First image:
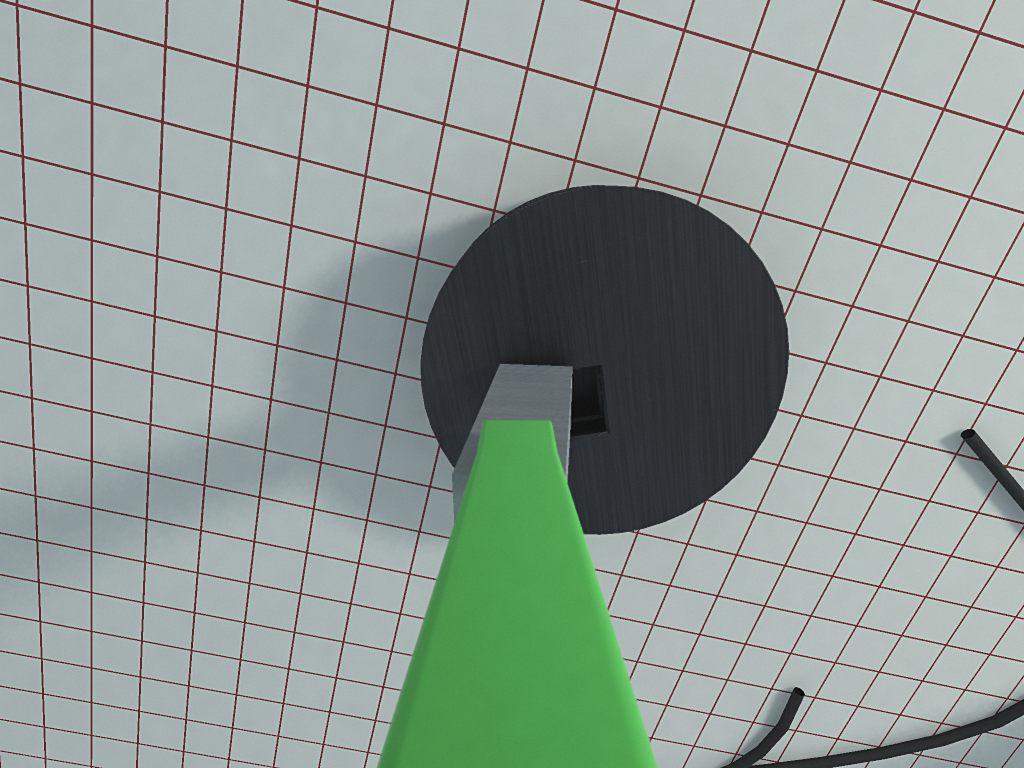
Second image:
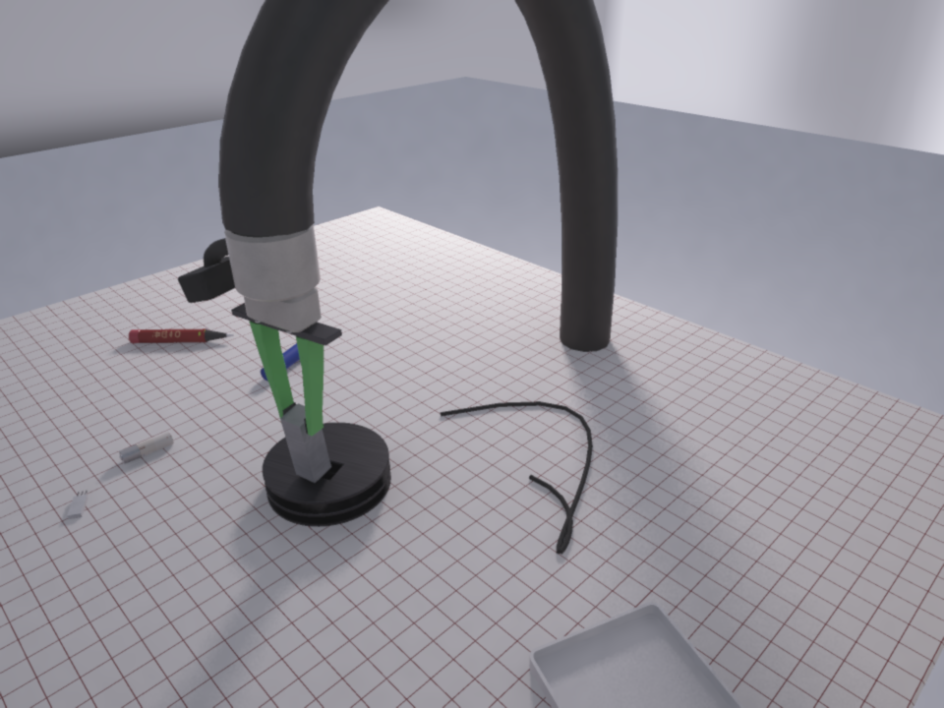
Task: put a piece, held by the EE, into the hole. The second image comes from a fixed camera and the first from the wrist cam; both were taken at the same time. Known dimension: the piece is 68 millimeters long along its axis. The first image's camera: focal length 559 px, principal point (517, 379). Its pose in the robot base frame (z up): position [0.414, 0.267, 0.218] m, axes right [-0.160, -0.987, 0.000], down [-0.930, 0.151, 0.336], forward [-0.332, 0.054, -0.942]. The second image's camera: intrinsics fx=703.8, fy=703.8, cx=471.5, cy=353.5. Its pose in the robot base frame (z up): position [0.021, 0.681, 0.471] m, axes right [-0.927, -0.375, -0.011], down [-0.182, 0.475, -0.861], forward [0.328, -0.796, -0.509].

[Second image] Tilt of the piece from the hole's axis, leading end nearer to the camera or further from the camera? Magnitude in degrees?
further, 5°
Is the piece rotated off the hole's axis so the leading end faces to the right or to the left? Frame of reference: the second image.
right
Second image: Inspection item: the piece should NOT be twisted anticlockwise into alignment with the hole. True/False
False
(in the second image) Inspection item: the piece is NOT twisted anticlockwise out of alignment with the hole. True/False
True
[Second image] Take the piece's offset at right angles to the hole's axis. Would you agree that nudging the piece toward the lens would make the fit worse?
Yes
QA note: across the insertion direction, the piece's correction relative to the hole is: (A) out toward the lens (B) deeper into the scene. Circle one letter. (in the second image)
B
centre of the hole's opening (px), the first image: (568, 406)
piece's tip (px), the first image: (535, 398)
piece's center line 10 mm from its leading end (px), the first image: (532, 411)
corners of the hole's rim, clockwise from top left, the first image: (528, 378), (599, 367), (607, 432), (538, 442)
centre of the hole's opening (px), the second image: (325, 468)
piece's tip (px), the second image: (313, 470)
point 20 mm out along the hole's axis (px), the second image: (323, 451)
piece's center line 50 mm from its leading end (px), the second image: (303, 430)
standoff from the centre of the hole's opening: 4.0 mm
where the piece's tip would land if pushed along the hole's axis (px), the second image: (314, 473)
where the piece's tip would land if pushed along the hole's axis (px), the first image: (535, 394)
